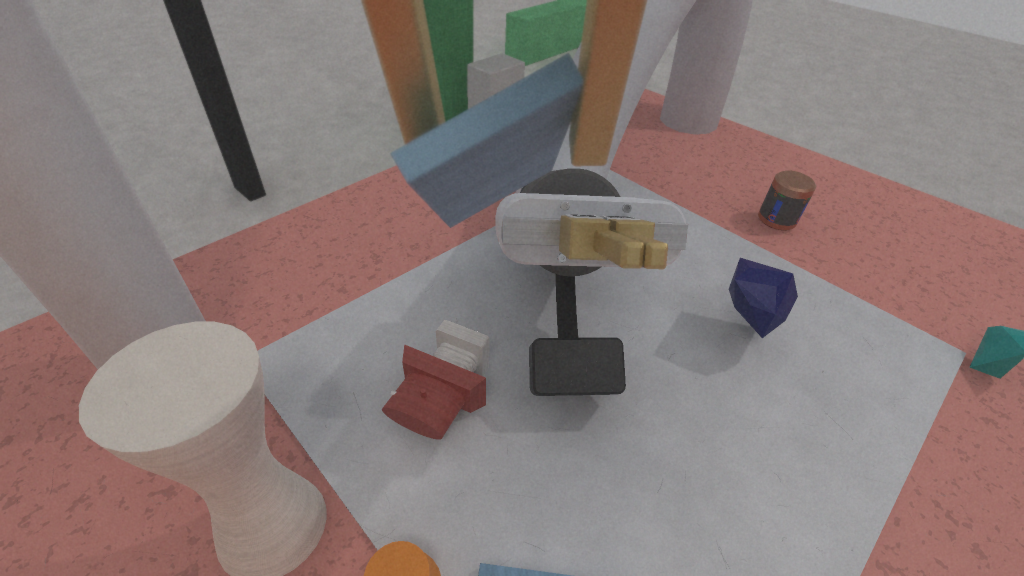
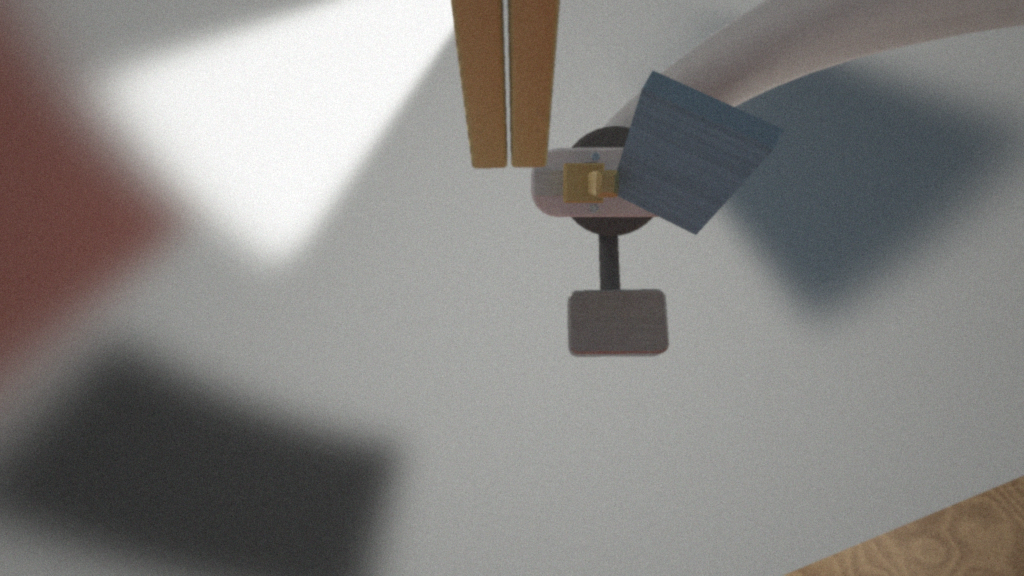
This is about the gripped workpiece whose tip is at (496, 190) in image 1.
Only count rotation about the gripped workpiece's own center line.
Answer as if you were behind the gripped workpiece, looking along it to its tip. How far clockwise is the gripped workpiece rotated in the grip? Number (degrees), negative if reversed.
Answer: -28

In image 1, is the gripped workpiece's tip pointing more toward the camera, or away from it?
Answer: Away

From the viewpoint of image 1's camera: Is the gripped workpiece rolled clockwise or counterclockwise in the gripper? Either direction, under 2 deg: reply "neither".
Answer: Counterclockwise
